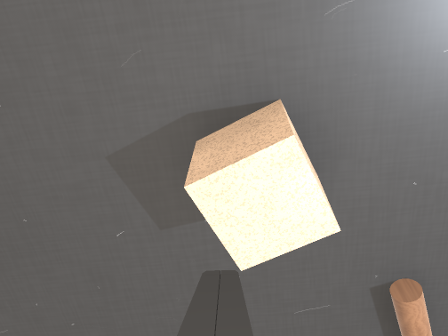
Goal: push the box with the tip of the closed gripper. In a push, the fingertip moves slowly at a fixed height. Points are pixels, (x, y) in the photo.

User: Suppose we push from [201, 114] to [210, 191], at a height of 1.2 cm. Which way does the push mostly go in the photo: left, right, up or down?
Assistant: down

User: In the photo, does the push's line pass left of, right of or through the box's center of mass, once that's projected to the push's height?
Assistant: Left of it

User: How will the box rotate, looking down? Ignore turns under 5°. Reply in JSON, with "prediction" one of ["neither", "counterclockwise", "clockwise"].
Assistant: {"prediction": "counterclockwise"}
